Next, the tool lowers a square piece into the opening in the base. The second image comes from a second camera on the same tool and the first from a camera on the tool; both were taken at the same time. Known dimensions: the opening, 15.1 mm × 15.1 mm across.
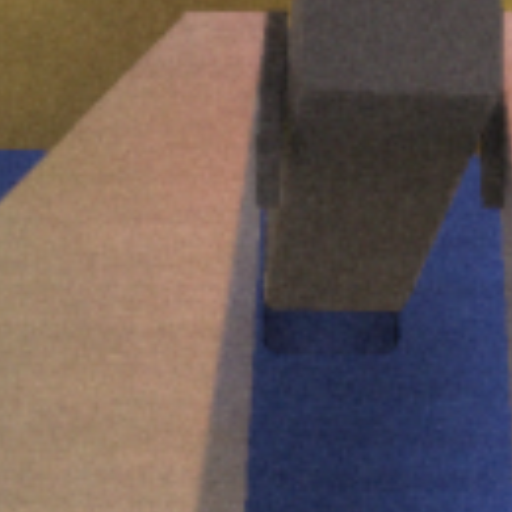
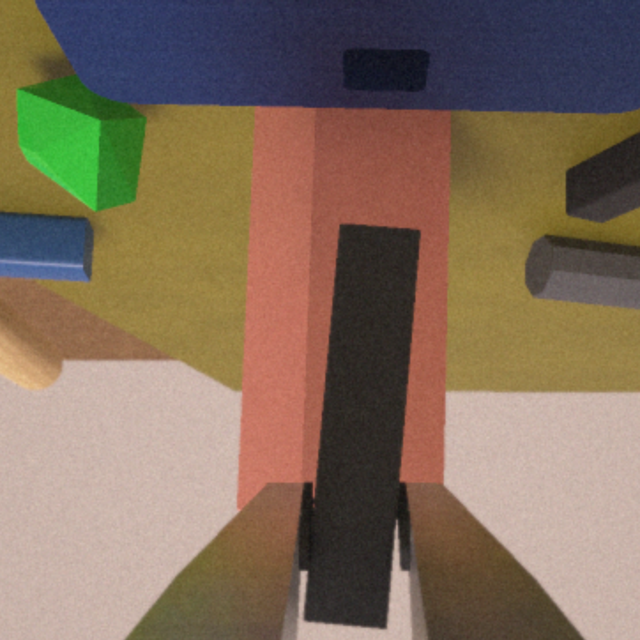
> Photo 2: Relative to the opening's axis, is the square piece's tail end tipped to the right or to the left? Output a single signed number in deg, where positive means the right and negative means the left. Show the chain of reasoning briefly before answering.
Tip at (379, 237)
50 mm back along its center line: (353, 527)
If it were straight, that would be at (371, 528)
The difference has a component of 17.6 px to the left
At about 5.98 px/mm, that's 17.6 / 5.98 = 2.9 mm
Its tail end leans asin(2.9 / 50) = 3° that way, so its tip points to the right
=> -3

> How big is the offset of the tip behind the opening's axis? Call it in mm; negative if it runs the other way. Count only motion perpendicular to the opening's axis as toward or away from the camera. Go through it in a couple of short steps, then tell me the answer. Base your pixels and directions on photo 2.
Tip at (379, 237), opening at (385, 71)
Gap along the axis ≈ 31.3 mm
Pushed straight in, it lands at (384, 66)
Its miss has a component of 4.7 px toward the viewer
Scale that way ≈ 2.8 px/mm
Offset = 4.7 / 2.8 = 1.7 mm
=> -1.7

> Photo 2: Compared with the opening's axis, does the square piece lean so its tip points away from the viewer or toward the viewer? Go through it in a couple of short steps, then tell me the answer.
If it were straight, the square piece would be seen about 72° from end-on
It's seen about 74° from end-on
Its tail end leans 74 - 72 = 2° away from the viewer, so its tip points toward the viewer
=> toward
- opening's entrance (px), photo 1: (330, 285)
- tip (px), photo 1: (336, 240)
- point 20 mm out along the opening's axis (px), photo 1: (332, 247)
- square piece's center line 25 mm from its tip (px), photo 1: (356, 166)
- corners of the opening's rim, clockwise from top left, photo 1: (263, 217), (398, 218), (399, 355), (261, 353)
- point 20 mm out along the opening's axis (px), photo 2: (382, 178)
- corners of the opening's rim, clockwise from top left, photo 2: (342, 48), (431, 50), (424, 91), (343, 90)
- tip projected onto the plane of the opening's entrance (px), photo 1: (333, 300)

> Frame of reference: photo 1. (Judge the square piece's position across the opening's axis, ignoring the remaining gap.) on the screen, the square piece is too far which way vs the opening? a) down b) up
a

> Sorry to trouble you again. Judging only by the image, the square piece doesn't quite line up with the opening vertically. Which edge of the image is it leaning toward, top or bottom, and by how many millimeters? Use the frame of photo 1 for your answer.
Bottom, 1.7 mm
